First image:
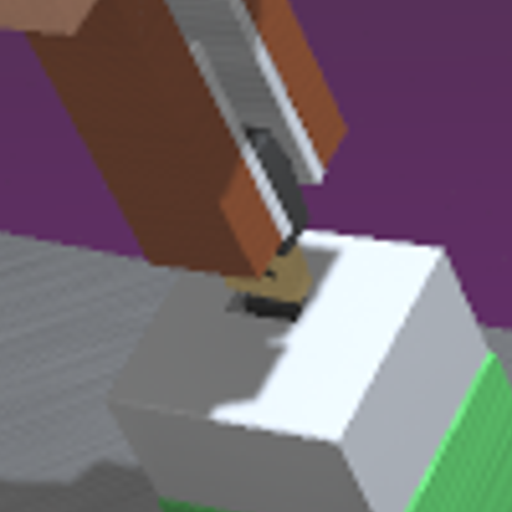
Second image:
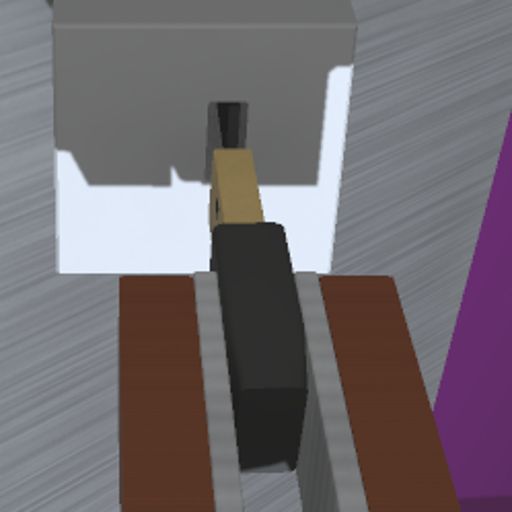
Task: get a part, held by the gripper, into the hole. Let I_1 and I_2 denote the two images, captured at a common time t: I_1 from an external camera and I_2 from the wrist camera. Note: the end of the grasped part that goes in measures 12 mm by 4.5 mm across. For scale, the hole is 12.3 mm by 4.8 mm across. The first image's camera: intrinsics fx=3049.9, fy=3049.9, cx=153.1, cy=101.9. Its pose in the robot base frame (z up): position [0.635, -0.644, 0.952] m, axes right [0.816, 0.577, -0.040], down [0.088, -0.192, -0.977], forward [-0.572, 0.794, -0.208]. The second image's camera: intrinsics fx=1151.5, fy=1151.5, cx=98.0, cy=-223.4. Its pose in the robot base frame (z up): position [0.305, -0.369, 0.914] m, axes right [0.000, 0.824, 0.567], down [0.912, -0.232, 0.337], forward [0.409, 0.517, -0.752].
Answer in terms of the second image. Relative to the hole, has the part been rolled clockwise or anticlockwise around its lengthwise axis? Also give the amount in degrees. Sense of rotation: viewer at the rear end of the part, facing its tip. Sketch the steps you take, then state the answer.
Across its tip, its midline runs from (210, 183) to (248, 182)
Matched to the hole, that would run from (210, 183) to (248, 182)
So it's rolled about 0°
Answer: 0 degrees
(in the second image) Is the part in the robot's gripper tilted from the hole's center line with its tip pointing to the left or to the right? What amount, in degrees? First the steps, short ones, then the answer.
Tip at (229, 183)
20 mm back along its center line: (253, 337)
If it were straight, that would be at (249, 325)
The difference has a component of 2.9 px to the right
At about 9.7 px/mm, that's 2.9 / 9.7 = 0.3 mm
Its rear end leans asin(0.3 / 20) = 1° that way, so its tip points to the left
Answer: Left, 1 degree
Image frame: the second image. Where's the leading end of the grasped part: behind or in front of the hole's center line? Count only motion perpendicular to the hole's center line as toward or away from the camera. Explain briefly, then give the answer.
The second image: tip at (229, 183), hole at (226, 141)
The first image: tip at (269, 285), hole at (266, 304)
Let g be the gap along the axis, d the offset away from the second image's camera, and s the offset to the right in the second image
s ≈ -0.4 mm
In the second image it looks 4.7 mm out along the axis: 0.67 g + 0.74 d = 4.7
In the first image it looks 2.1 mm out along the axis: 0.73 g - 0.41 d + 0.54 s = 2.1
Solving: g = 4.5 mm, d = 2.3 mm
Answer: Behind
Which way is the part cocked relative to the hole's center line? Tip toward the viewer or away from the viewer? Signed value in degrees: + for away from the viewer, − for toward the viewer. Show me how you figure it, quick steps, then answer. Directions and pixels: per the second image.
Tip at (229, 183)
20 mm back along its center line: (253, 337)
If it were straight, that would be at (249, 325)
The difference has a component of 14.2 px away from the viewer
At about 6.91 px/mm, that's 14.2 / 6.91 = 2.1 mm
Its rear end leans asin(2.1 / 20) = 6° that way, so its tip points toward the viewer
Answer: -6
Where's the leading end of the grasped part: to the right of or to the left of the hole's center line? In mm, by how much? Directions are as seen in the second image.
Left, 0.4 mm
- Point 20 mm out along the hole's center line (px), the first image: (218, 209)
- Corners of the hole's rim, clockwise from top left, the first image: (238, 286), (310, 296), (296, 322), (223, 311)
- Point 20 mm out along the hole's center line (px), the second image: (245, 274)
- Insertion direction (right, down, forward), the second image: [0.00, -0.41, 0.91]
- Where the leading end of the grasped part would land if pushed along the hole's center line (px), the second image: (225, 156)
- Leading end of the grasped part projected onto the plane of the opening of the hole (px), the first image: (280, 306)
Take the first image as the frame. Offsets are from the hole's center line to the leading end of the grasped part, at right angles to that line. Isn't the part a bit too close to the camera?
Yes
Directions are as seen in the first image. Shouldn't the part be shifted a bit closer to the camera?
No
